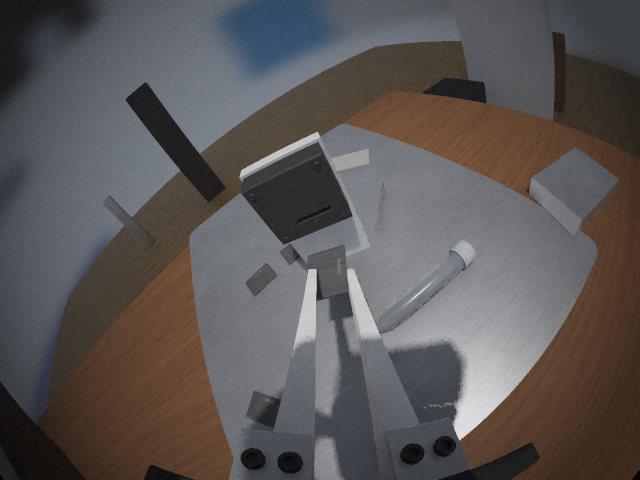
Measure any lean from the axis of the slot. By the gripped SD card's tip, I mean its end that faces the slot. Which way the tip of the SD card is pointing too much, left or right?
It points too much to the right.
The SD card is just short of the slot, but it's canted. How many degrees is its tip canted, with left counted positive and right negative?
-7°
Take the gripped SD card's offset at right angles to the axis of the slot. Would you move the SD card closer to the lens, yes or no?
Yes
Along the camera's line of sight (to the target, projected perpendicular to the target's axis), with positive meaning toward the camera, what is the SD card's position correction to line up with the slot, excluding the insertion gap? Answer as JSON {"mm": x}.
{"mm": 7.2}
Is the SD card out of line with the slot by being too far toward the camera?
No
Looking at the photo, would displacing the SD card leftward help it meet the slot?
Yes
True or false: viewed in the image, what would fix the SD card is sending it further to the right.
False
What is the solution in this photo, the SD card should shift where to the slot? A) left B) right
A
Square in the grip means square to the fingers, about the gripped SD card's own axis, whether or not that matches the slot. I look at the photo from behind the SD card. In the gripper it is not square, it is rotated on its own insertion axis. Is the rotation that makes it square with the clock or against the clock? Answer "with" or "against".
with
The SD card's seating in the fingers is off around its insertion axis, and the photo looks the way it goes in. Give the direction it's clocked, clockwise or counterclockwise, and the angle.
counterclockwise, 27°
